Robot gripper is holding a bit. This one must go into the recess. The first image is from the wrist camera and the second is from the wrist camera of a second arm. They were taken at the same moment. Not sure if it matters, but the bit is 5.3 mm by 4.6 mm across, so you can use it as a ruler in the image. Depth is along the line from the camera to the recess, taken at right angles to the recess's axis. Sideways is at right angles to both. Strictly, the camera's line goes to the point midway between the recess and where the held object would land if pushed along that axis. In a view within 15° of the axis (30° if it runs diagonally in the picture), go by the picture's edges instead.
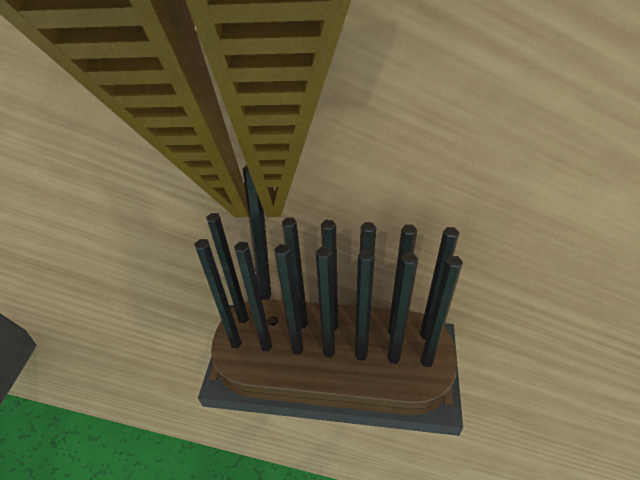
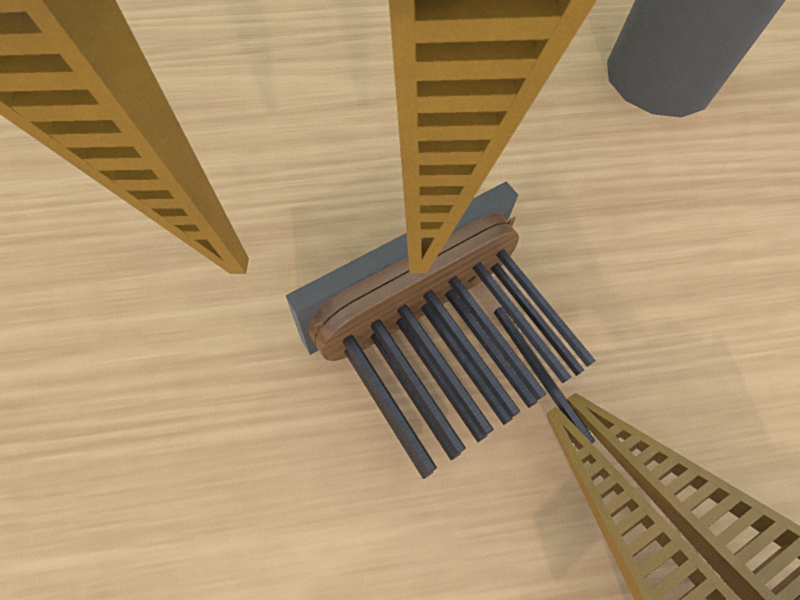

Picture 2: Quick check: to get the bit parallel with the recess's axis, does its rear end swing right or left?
right
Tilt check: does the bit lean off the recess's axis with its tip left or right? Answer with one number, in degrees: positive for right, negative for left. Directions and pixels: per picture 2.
3
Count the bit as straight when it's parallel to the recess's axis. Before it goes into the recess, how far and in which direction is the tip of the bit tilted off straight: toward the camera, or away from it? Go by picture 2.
5° away from the camera
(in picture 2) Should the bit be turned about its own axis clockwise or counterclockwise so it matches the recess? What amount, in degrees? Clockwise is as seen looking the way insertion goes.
clockwise, 5°
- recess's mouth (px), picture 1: (272, 321)
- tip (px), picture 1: (265, 295)
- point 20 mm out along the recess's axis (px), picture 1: (266, 294)
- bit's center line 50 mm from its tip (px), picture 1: (256, 212)
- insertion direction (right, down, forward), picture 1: [0.04, 0.69, 0.72]
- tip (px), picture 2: (497, 309)
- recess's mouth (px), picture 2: (472, 279)
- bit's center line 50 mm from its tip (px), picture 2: (562, 403)
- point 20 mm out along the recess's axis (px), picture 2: (497, 311)
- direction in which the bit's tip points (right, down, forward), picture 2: [-0.46, -0.78, 0.42]
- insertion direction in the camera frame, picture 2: [-0.54, -0.77, 0.34]
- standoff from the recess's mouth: 19 mm
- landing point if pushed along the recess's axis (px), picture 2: (473, 278)
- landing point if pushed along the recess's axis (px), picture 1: (270, 320)
